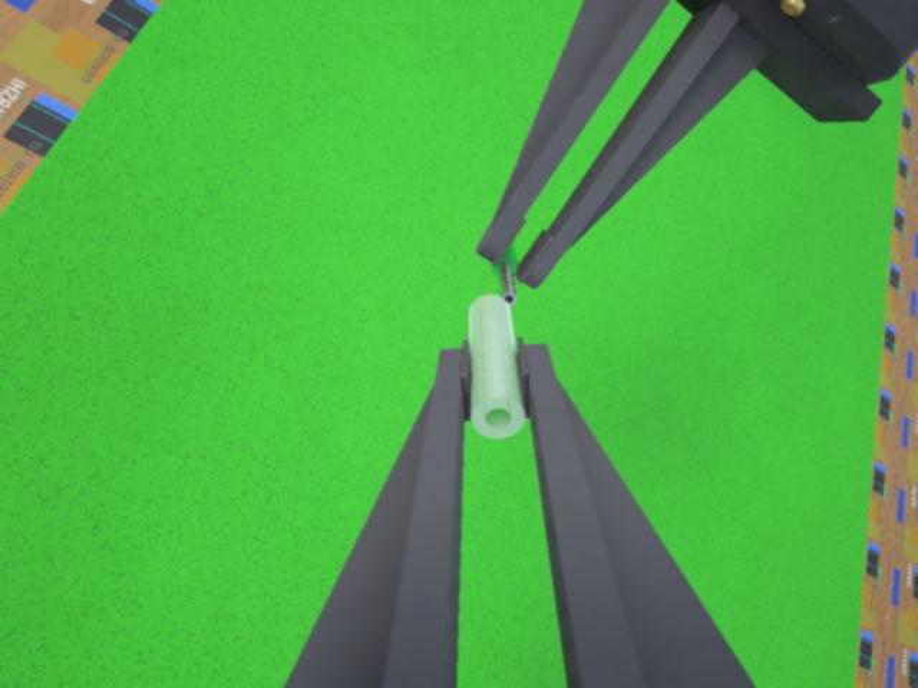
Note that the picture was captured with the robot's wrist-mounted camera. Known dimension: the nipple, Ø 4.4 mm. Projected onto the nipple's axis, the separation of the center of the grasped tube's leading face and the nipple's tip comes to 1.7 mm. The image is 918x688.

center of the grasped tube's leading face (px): (489, 312)
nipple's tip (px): (509, 299)
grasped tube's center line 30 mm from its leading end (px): (495, 385)
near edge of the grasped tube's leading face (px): (487, 294)
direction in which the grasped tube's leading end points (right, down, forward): [0.01, -0.54, 0.84]

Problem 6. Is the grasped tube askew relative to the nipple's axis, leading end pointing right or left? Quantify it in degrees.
left, 1 deg

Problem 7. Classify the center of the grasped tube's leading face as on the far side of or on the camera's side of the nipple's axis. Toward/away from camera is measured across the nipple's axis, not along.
far side

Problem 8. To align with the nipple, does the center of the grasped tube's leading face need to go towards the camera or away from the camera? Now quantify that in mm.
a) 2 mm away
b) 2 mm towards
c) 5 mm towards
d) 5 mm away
b

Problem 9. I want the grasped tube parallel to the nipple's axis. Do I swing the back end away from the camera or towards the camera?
towards

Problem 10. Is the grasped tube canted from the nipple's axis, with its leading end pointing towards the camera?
yes
